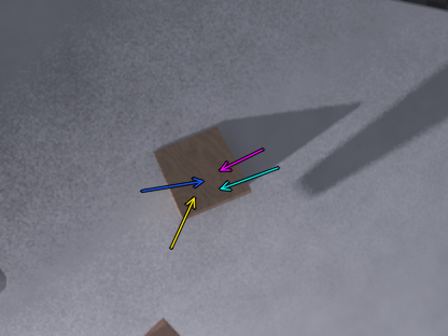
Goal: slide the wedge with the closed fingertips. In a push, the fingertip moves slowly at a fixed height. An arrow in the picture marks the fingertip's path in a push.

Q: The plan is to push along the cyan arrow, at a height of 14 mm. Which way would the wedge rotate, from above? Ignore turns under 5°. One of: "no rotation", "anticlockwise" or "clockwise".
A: clockwise
